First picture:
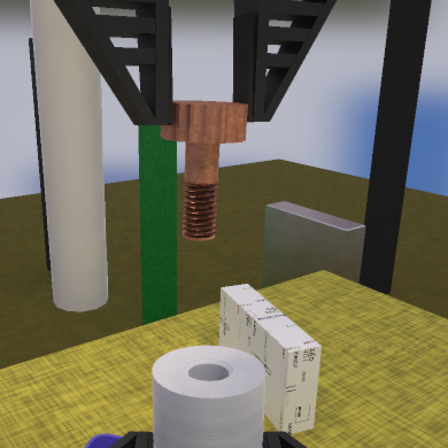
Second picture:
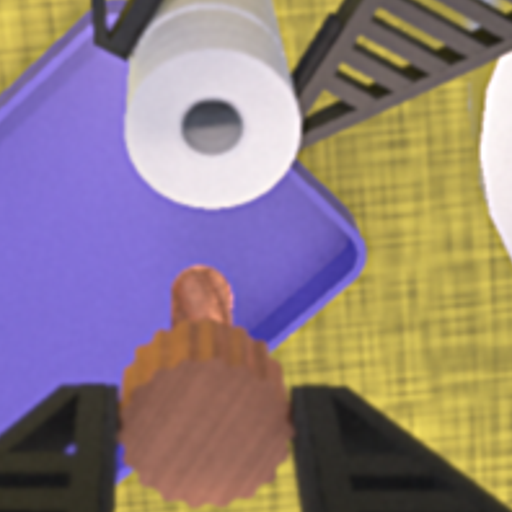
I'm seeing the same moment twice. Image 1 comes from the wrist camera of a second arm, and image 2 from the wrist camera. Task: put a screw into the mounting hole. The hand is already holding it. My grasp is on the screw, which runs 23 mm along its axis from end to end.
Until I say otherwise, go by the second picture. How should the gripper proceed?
Tilt the screw's tail end 3° further from the camera, pivoting on its tip. Move the screw 2.4 mm to the right and 6.6 mm nearer to the camera. Then push it straight in.
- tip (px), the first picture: (198,236)
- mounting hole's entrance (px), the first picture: (208,369)
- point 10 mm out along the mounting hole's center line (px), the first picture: (209,316)
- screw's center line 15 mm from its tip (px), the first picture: (202,151)
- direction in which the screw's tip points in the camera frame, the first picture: [-0.03, 0.95, 0.30]
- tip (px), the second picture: (200,290)
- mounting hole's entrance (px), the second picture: (212,130)
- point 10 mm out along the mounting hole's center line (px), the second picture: (215,171)
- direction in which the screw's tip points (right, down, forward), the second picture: [0.03, -0.28, 0.96]
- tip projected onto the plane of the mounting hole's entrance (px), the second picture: (195,183)
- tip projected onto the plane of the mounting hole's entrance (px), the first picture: (197,352)
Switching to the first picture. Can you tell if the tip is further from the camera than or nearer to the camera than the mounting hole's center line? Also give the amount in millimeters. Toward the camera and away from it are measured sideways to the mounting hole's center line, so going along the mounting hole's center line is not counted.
6.7 mm further
